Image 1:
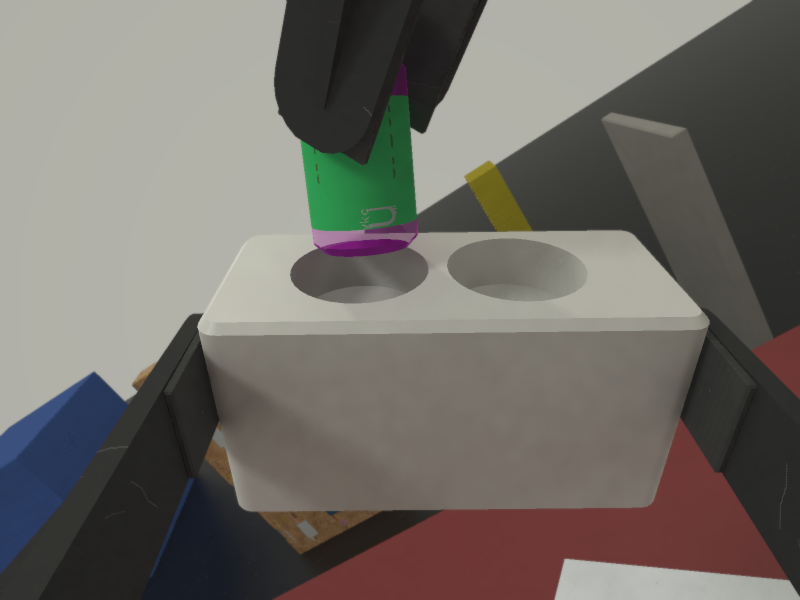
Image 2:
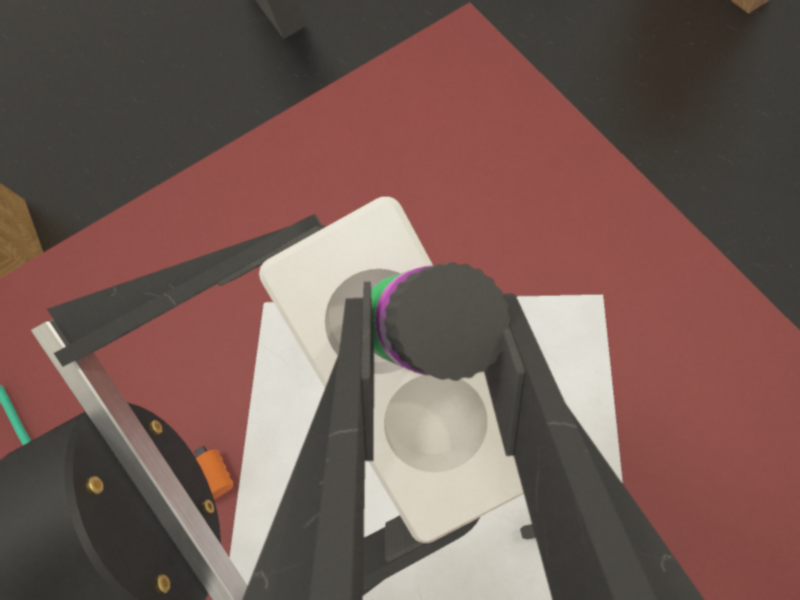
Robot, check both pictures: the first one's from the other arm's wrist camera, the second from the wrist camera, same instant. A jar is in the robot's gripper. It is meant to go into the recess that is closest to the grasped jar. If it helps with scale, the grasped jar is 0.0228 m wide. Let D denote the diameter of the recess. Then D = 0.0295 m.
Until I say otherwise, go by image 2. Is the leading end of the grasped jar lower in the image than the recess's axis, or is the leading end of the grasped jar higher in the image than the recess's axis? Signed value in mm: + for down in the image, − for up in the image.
-1
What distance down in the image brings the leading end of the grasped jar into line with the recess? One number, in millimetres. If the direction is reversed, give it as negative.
1
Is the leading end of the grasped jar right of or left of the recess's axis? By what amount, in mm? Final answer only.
Right, 5 mm
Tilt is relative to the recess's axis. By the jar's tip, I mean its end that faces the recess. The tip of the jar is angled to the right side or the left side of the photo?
It is angled to the left side.
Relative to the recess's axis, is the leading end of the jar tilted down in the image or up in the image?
Down
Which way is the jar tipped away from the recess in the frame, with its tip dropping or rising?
dropping
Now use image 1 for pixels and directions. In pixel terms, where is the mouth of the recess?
(359, 268)
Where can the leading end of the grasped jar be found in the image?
(366, 247)
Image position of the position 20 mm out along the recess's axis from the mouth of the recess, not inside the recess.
(354, 177)
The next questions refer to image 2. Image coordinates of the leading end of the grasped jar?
(398, 318)
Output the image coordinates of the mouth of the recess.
(378, 322)
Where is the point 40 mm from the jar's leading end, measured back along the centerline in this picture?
(439, 320)
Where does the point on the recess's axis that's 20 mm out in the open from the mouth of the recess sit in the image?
(378, 338)
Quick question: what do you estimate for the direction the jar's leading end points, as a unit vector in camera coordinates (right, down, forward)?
[-0.21, 0.02, 0.98]
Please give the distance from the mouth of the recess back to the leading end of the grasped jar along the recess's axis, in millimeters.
2 mm
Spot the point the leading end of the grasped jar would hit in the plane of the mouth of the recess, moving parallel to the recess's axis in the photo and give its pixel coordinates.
(398, 317)
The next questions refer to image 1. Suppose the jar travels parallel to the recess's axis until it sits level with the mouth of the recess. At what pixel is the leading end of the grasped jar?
(367, 257)
